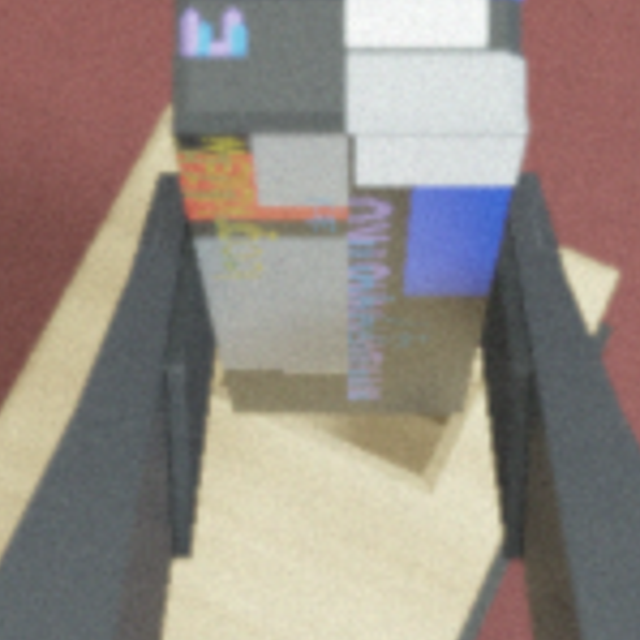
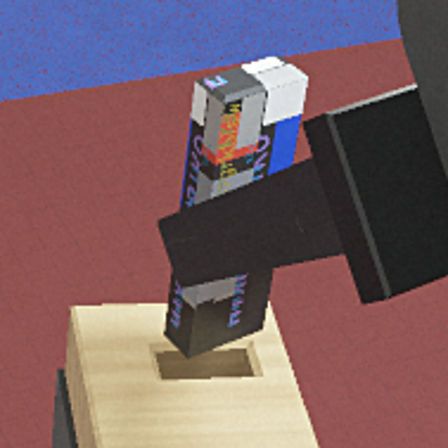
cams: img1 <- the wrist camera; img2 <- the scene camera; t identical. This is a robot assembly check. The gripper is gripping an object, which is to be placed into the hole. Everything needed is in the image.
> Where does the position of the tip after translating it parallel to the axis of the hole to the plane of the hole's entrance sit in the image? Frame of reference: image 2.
[209, 361]
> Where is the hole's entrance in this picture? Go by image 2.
[205, 359]
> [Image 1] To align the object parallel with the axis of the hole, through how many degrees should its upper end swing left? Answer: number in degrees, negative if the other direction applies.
0
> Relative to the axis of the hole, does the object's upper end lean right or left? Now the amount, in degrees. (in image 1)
0°
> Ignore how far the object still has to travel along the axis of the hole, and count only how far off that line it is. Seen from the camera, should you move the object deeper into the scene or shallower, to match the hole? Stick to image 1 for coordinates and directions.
Deeper
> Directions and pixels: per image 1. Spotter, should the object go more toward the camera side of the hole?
No
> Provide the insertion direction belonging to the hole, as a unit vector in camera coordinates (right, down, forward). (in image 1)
[0.00, 0.34, 0.94]
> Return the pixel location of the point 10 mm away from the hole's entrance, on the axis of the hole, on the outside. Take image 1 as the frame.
[342, 348]
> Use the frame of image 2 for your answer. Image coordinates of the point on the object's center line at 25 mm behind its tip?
[227, 241]
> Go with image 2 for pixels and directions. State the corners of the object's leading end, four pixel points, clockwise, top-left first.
[169, 339], [236, 313], [256, 332], [188, 358]
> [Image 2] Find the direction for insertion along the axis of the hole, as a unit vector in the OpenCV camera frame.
[-0.04, 0.76, 0.65]
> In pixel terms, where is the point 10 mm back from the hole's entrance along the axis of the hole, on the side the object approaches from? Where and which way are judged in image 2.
[210, 323]
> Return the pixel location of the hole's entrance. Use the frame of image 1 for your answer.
[342, 380]
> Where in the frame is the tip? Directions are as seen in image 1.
[347, 368]
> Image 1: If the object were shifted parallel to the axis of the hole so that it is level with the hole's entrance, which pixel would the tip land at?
[347, 389]
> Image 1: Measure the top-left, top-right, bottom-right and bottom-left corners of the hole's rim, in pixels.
[264, 289], [467, 380], [423, 474], [218, 380]
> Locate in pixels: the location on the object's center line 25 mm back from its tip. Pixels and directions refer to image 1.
[347, 275]
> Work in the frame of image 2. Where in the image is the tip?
[213, 335]
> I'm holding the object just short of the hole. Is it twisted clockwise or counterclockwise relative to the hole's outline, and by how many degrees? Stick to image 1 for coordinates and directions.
Counterclockwise, 25 degrees.
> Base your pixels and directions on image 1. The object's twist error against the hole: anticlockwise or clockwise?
The twist error is anticlockwise.
